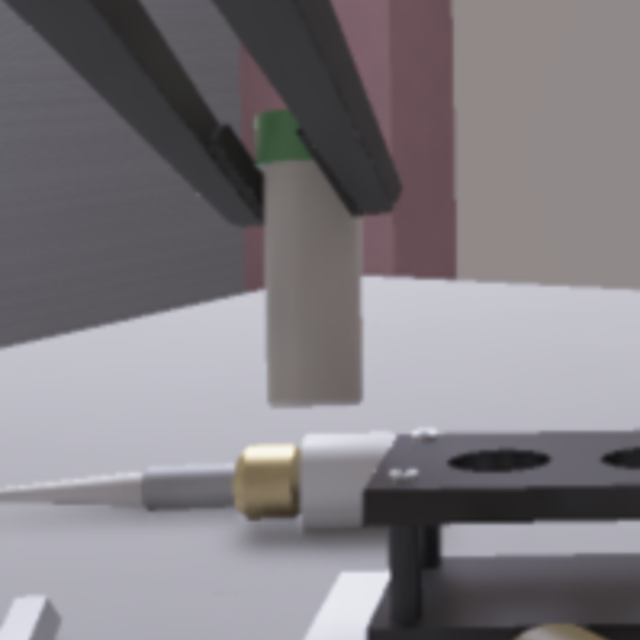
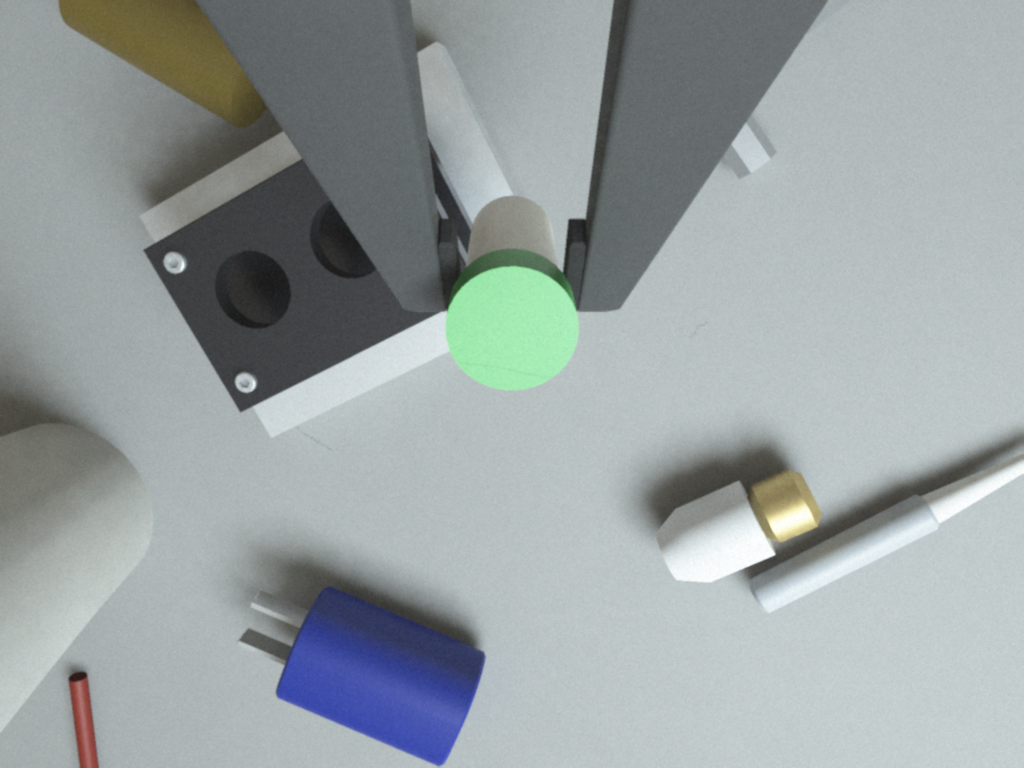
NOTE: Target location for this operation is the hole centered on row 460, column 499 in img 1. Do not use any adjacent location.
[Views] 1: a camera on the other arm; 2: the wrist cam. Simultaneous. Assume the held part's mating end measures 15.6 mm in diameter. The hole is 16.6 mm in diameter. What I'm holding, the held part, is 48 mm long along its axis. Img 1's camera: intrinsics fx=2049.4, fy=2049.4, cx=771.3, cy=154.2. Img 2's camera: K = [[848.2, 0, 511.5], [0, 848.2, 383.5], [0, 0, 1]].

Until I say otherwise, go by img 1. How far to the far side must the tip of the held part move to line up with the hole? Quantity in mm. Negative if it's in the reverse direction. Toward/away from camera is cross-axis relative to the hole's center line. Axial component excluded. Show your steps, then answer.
Img 1: leading end at (315, 406), hole at (499, 460)
Img 2: leading end at (511, 234), hole at (349, 238)
Let g be the gap along the axis, d the offset away from img 1's camera, and s the offset to the right in img 1
s ≈ -29.0 mm
In img 1 it looks 9.8 mm out along the axis: 0.98 g + 0.22 d + 0.01 s = 9.8
In img 2 it looks 9.4 mm across the axis (down is positive): 0.96 d + 0.27 s = 9.4
Solving: g = 6.3 mm, d = 17.9 mm
=> -17.9

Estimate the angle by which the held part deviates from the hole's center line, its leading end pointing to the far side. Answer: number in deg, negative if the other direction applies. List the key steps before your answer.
If it were straight, the held part would be seen about 79° from end-on
It's seen about 91° from end-on
Its back end leans 91 - 79 = 12° to the far side, so its leading end points to the near side
=> -12

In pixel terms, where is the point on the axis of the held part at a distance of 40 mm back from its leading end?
(312, 164)

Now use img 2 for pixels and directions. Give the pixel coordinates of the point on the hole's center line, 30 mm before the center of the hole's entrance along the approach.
(295, 256)

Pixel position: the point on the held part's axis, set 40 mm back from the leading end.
(511, 309)

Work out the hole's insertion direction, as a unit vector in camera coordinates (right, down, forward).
[0.12, -0.27, 0.96]

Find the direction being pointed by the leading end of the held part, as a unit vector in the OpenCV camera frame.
[0.00, -0.44, 0.90]

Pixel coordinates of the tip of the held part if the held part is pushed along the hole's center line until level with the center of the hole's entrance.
(515, 231)

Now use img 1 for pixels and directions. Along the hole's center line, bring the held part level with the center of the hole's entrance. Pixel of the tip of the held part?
(316, 444)
